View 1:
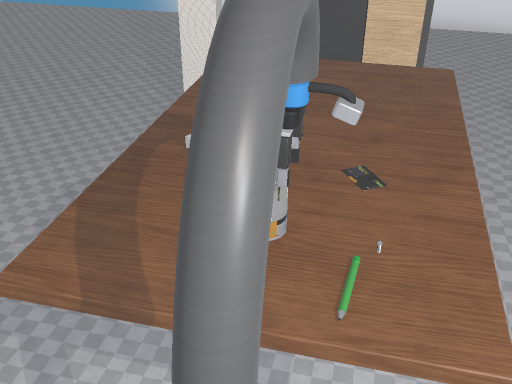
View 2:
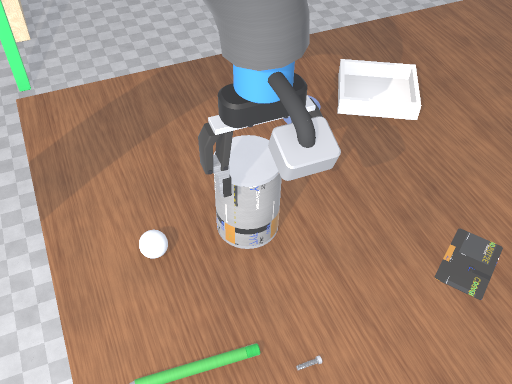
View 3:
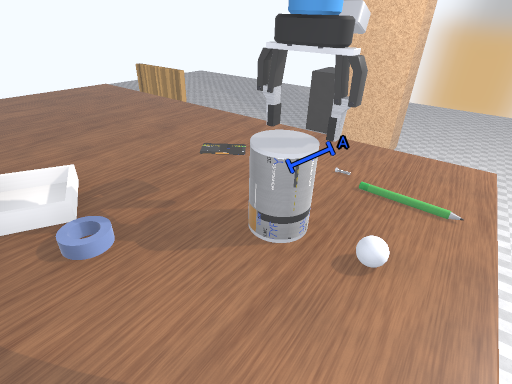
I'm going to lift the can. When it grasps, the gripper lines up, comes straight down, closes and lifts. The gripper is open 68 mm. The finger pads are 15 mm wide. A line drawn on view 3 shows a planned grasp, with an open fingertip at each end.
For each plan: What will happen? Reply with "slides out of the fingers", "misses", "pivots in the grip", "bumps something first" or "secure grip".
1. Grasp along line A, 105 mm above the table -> slides out of the fingers
